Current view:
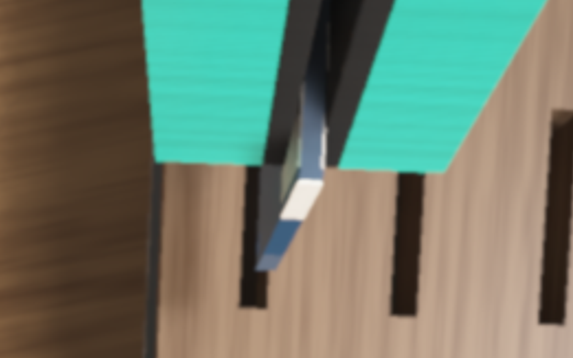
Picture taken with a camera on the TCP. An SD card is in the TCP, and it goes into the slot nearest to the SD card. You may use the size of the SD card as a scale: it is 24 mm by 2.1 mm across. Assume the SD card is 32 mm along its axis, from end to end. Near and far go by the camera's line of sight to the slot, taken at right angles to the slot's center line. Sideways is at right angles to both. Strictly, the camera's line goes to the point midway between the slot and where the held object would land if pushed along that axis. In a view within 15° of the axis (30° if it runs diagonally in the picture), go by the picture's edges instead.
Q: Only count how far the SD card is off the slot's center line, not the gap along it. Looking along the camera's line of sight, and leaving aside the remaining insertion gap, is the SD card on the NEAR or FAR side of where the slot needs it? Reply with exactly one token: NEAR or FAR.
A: FAR
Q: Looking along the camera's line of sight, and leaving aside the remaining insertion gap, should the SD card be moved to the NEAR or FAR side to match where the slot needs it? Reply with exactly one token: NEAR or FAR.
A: NEAR
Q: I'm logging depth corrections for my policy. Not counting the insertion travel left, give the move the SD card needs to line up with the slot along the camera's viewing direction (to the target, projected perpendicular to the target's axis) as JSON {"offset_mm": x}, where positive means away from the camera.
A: {"offset_mm": -0.9}
